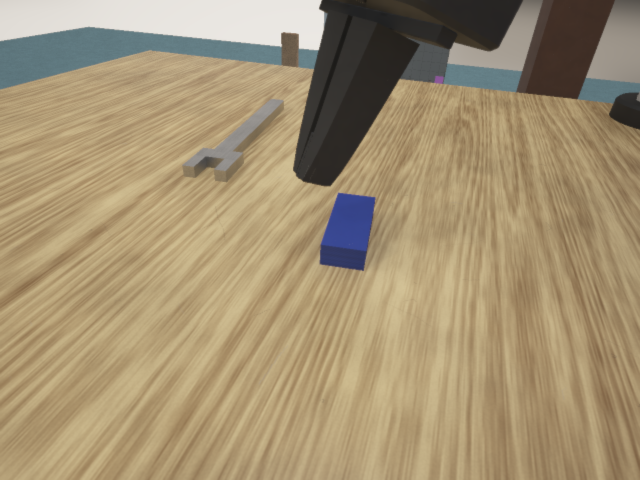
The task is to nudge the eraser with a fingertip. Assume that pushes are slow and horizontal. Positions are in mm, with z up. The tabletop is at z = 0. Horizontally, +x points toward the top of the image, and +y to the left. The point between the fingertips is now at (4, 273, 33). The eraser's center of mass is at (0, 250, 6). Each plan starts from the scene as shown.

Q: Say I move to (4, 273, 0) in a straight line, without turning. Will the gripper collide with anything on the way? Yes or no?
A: Yes

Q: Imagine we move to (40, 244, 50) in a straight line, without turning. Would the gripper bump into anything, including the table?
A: No.

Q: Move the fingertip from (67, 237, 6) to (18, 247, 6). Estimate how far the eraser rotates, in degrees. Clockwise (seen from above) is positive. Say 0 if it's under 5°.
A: 0

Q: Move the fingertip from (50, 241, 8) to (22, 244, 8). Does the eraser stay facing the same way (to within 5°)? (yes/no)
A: yes

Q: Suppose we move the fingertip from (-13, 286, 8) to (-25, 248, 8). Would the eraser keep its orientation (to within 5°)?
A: No

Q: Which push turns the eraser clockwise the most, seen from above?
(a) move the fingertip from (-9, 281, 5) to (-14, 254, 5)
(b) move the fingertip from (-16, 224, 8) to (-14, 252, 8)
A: (b)

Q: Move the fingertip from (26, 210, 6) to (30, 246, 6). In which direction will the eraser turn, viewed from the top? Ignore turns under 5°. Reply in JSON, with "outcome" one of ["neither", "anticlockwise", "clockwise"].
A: {"outcome": "anticlockwise"}

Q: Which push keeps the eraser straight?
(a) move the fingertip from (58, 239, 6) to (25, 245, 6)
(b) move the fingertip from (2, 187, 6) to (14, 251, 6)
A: (a)

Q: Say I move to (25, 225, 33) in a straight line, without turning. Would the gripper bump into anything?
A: No

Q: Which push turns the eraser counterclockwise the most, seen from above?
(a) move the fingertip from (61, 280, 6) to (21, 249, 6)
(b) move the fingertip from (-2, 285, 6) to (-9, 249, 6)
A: (b)

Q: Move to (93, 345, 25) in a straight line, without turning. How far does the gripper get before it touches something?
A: All the way
